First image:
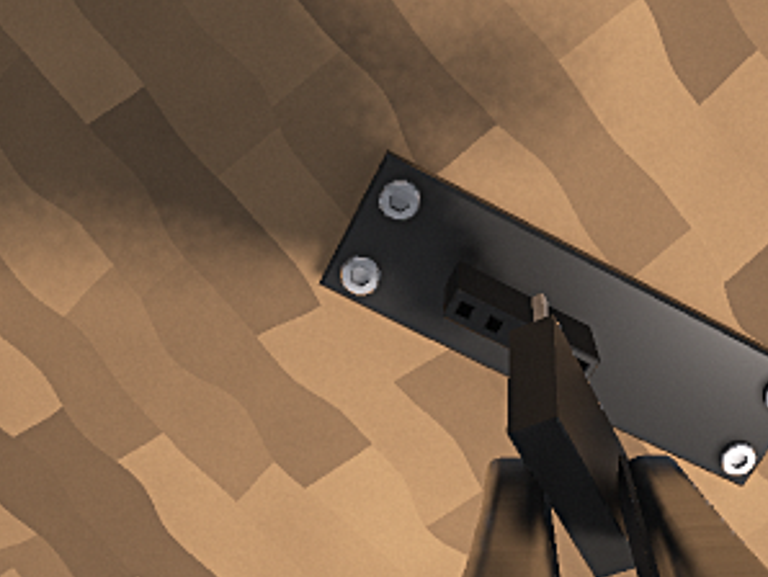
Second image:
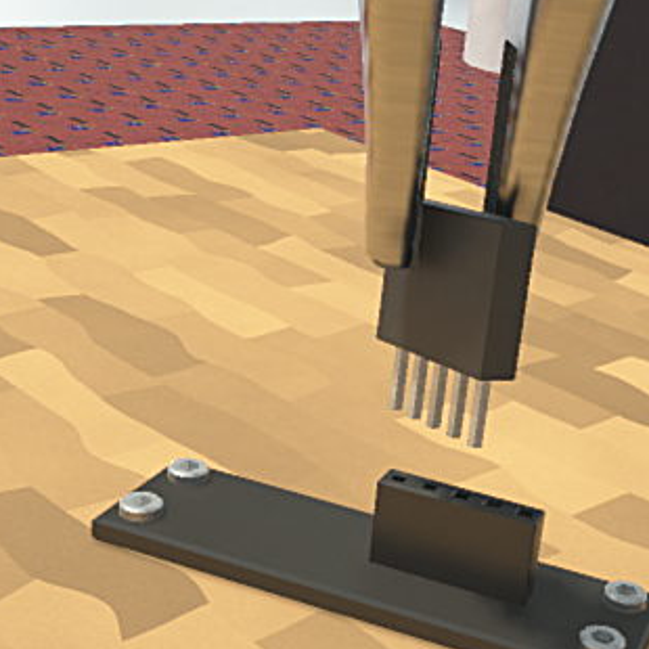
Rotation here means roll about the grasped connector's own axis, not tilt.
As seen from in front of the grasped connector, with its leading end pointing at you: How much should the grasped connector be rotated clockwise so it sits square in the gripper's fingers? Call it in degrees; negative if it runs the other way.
-26

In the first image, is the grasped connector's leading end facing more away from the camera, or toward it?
away
